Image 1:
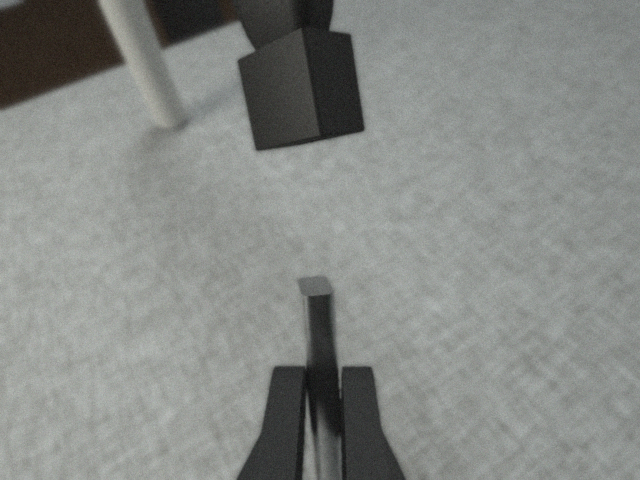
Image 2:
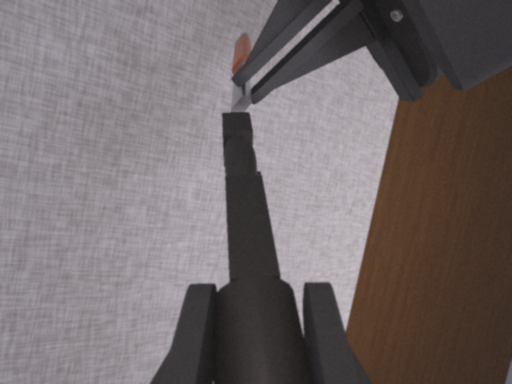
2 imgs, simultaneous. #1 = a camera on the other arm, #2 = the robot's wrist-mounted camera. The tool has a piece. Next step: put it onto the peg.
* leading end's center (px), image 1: (309, 142)
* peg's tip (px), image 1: (314, 285)
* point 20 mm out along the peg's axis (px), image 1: (306, 145)
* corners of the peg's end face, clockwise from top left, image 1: (295, 277), (325, 274), (336, 293), (302, 297)
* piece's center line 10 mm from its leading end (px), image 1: (295, 66)
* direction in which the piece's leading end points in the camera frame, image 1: [0.17, 0.96, 0.21]
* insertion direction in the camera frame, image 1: [0.05, 0.97, 0.22]
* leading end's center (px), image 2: (235, 130)
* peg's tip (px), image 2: (241, 106)
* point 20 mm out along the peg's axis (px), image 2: (240, 127)
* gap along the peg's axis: 20.4 mm
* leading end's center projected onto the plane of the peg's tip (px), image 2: (237, 108)
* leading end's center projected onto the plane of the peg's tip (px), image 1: (317, 281)
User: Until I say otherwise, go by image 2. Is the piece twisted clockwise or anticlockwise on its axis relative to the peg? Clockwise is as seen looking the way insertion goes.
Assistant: anticlockwise
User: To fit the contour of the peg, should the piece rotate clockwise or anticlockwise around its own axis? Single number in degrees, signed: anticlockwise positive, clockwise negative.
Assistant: -39
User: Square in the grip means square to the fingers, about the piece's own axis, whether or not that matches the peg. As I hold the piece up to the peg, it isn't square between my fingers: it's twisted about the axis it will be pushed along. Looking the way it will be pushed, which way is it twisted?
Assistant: Clockwise
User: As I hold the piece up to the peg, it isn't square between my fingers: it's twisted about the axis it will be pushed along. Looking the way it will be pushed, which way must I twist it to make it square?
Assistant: Counterclockwise
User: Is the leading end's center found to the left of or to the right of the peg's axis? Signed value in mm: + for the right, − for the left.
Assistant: -1.5
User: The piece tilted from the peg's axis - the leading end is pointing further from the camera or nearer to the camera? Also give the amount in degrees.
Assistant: nearer, 5°
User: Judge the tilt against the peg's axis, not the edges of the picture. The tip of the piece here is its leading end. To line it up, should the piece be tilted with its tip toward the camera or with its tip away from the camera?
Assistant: Tilt it 5° with its tip away from the camera.
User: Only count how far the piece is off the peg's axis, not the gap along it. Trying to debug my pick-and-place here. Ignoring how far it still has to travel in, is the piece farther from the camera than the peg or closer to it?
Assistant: Farther
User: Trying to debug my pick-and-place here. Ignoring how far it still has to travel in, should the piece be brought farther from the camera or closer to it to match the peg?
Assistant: Closer
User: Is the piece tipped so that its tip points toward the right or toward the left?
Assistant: Its tip points toward the left.
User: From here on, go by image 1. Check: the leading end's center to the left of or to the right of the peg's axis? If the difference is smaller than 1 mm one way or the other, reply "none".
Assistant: none
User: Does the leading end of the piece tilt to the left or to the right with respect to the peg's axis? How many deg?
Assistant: right, 7°
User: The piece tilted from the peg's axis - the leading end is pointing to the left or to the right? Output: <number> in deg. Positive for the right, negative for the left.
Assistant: +7
